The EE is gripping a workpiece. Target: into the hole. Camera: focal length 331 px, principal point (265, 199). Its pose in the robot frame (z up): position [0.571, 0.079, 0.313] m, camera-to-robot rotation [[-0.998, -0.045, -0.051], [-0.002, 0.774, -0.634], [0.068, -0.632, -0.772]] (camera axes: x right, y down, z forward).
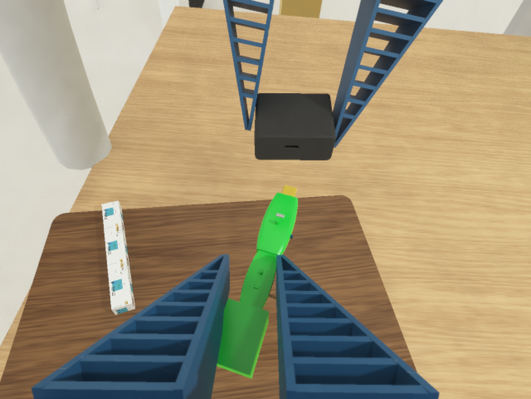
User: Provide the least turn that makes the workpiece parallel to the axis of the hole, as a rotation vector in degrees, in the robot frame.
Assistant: [2, 2, 17]
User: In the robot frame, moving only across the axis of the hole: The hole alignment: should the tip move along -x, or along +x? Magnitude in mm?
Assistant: -x, 1.3 mm
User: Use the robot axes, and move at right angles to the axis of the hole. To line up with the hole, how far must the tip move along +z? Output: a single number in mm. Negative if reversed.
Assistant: +1.0
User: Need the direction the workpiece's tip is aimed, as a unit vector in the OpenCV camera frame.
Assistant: [0.30, -0.81, 0.50]
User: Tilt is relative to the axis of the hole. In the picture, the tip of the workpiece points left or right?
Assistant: right
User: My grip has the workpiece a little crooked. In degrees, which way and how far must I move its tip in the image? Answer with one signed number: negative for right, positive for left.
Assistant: 17.0°
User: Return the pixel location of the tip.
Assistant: (290, 186)
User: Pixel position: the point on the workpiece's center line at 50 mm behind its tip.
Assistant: (258, 281)
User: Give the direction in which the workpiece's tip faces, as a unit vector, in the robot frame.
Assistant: [-0.29, -0.95, 0.14]
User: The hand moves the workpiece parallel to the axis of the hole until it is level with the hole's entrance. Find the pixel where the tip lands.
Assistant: (289, 148)
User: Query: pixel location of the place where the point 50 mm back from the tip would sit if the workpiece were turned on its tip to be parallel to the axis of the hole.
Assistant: (294, 286)
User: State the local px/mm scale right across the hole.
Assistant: 1.9
